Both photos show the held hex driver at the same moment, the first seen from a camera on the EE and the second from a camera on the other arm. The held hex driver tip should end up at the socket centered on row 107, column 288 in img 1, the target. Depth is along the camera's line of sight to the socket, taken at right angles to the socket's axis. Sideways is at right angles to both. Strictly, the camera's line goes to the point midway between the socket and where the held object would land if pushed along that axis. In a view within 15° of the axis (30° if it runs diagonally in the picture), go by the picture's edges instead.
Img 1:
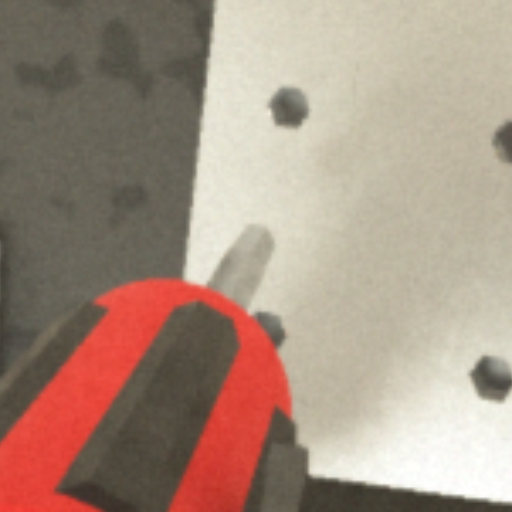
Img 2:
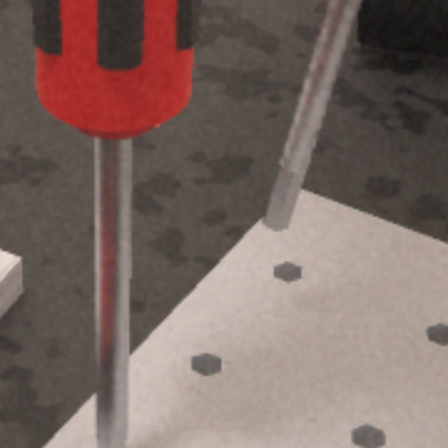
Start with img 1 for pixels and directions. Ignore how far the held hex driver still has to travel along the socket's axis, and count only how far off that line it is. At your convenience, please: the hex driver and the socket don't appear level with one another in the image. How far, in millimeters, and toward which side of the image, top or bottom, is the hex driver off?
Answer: Toward the bottom, 10.0 mm

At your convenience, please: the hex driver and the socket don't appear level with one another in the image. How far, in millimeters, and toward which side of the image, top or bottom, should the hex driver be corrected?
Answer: Toward the top, 10.0 mm

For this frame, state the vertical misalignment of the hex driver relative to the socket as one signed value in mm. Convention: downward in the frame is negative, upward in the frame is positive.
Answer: -10.0 mm

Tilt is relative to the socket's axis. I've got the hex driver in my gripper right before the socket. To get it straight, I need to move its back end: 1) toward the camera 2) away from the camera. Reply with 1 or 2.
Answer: 2

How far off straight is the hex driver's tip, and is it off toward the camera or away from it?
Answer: 9°, away from the camera

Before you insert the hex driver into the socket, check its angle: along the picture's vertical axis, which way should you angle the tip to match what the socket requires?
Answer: Down
